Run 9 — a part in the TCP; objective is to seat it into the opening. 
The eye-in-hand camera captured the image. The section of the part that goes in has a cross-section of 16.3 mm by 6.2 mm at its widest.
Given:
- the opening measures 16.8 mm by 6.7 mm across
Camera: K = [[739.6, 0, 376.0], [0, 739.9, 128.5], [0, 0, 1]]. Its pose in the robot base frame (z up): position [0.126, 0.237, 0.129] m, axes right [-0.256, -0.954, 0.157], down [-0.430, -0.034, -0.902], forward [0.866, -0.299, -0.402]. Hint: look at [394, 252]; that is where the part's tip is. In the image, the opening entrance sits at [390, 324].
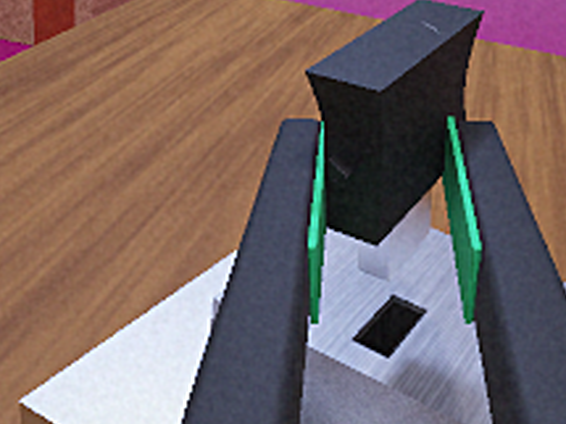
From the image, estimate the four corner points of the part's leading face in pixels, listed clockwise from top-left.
[400, 225], [427, 235], [388, 282], [359, 270]
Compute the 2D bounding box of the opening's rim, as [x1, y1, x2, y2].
[356, 297, 422, 354]
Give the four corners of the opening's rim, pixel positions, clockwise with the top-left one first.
[394, 297], [422, 310], [386, 354], [356, 339]
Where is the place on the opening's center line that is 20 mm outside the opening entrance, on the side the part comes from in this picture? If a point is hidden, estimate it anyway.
[408, 241]
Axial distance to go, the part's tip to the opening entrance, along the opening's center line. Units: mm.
20.2 mm
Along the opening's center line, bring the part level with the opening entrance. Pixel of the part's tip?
[377, 338]
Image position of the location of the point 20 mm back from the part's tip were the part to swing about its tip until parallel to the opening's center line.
[414, 156]
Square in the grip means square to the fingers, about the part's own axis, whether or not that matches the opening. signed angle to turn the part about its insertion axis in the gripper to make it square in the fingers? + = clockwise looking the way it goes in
-30°
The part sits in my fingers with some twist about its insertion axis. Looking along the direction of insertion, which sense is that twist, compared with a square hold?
Clockwise
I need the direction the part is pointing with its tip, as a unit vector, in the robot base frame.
[0.06, -0.16, -0.99]
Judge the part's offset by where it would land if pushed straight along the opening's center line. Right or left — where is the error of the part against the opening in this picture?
Left
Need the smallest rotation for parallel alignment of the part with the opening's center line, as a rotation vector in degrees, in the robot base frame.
[9, 3, 0]
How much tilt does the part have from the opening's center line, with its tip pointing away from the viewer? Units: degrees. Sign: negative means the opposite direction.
7
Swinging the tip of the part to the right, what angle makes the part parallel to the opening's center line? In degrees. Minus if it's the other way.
-7
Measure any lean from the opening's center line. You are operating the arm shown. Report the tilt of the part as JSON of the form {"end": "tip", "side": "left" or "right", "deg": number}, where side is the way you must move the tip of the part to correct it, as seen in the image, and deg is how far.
{"end": "tip", "side": "left", "deg": 7}
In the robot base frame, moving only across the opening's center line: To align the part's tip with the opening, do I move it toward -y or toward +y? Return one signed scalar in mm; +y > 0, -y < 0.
-3.9
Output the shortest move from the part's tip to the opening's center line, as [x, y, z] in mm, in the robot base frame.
[3.9, -3.9, 0.0]
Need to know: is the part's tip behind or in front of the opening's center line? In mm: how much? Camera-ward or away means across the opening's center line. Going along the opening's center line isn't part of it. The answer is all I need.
5.1 mm in front
